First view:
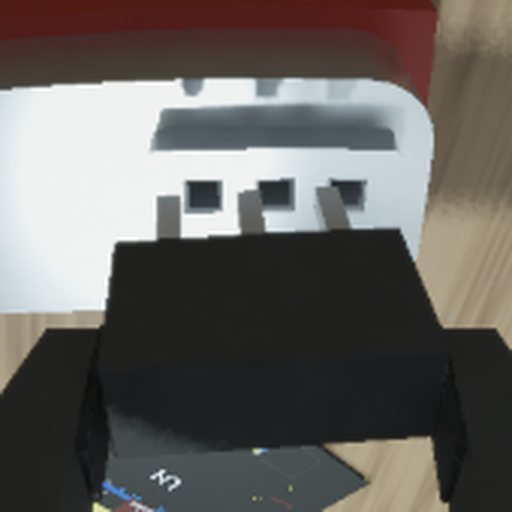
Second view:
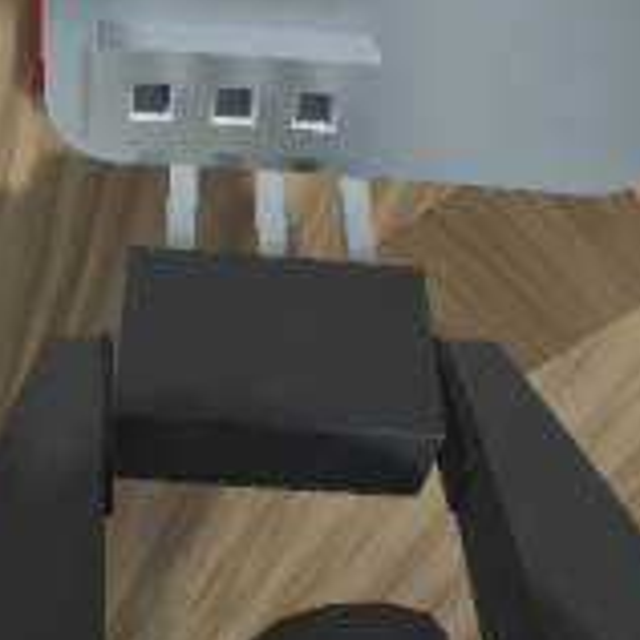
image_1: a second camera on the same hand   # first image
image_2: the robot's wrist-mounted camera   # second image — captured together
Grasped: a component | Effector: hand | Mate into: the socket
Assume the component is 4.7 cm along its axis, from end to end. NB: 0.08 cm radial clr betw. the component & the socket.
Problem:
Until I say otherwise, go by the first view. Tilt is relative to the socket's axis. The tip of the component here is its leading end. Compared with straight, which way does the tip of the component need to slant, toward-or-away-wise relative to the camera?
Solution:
Toward the camera

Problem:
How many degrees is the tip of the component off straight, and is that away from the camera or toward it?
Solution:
3°, away from the camera

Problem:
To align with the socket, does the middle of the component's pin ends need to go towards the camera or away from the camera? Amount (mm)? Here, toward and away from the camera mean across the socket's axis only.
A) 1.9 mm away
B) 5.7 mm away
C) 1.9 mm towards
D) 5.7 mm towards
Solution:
B

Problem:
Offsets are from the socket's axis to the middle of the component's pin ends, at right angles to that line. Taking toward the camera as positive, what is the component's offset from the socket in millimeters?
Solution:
5.7 mm

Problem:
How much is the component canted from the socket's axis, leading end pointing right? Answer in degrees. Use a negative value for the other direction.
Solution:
-3

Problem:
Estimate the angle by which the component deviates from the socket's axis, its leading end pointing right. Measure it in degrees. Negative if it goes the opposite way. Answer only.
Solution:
-3
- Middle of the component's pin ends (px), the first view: [248, 200]
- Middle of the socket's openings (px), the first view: [275, 195]
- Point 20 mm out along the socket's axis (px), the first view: [281, 265]
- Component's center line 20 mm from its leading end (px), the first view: [257, 270]
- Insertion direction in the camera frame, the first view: [-0.04, -0.70, 0.71]
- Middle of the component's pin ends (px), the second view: [268, 181]
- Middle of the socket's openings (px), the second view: [234, 106]
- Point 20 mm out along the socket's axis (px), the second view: [243, 191]
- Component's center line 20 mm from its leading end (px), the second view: [271, 283]
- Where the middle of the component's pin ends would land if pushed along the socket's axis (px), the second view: [262, 137]
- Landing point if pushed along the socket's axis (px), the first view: [246, 167]

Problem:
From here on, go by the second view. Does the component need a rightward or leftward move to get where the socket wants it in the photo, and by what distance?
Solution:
Leftward, 3.5 mm

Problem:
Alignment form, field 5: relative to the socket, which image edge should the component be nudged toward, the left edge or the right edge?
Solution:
Left edge

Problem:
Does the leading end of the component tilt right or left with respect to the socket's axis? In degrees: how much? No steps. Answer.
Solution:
3° right

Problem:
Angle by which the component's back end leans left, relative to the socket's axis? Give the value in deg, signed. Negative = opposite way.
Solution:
3
